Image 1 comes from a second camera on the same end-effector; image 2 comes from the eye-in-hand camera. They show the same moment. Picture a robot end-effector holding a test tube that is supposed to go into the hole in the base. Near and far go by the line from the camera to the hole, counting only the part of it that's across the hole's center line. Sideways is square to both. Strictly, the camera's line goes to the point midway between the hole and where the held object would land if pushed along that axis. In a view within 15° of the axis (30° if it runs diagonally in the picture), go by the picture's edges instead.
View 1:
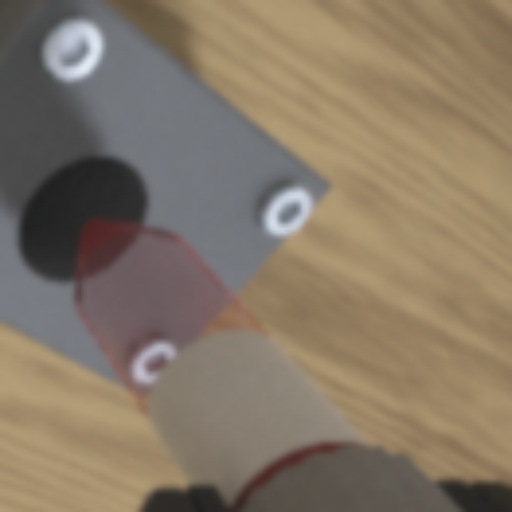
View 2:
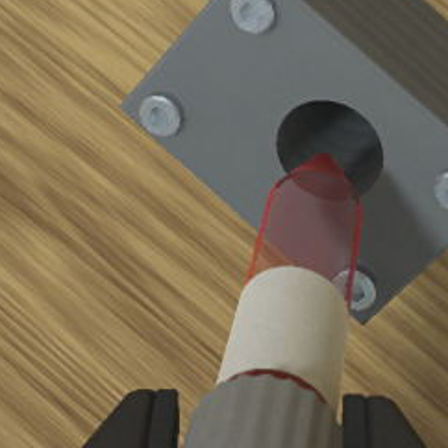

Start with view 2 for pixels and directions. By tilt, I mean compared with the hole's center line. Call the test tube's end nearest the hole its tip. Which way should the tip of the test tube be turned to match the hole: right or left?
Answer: Right
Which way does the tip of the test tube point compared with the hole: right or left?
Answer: Left
